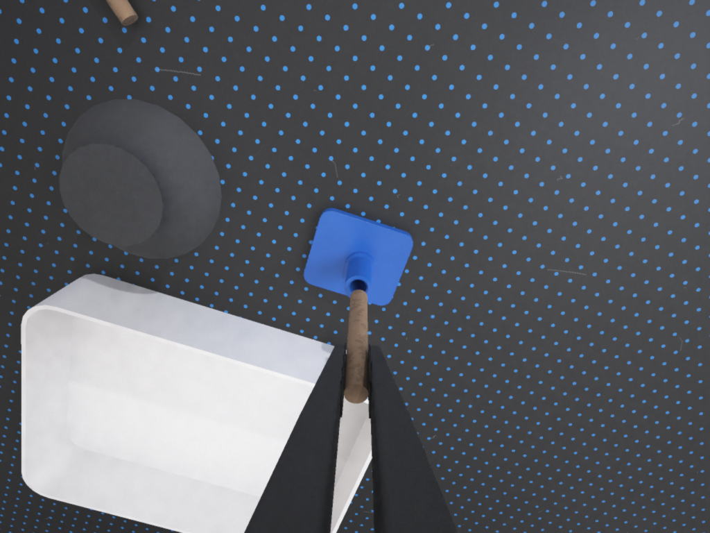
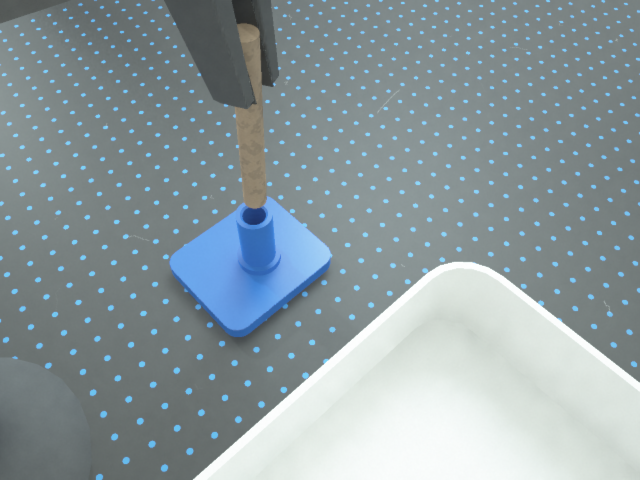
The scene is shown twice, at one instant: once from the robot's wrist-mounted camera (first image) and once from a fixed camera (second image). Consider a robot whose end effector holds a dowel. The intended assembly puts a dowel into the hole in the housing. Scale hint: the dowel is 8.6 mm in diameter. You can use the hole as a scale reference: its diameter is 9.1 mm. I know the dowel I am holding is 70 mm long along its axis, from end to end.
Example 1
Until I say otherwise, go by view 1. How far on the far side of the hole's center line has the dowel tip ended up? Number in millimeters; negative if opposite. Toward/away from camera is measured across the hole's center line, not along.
0.7

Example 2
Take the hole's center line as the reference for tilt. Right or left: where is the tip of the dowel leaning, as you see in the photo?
left

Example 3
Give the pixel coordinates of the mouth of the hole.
(357, 288)

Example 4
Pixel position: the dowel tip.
(358, 297)

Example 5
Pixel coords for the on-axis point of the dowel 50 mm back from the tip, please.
(357, 358)

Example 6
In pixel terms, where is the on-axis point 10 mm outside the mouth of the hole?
(357, 297)

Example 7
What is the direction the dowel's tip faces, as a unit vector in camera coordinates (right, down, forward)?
[0.02, -0.41, 0.91]

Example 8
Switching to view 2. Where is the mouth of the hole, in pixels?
(253, 214)

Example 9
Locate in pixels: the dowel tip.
(255, 199)

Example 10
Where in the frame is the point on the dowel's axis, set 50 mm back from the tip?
(247, 92)

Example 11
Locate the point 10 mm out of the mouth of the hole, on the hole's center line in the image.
(251, 197)

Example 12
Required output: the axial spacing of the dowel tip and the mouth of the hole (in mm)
8.7 mm

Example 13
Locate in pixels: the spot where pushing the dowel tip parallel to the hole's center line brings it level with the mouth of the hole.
(256, 213)

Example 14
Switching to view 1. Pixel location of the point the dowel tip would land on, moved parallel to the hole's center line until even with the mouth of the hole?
(359, 289)
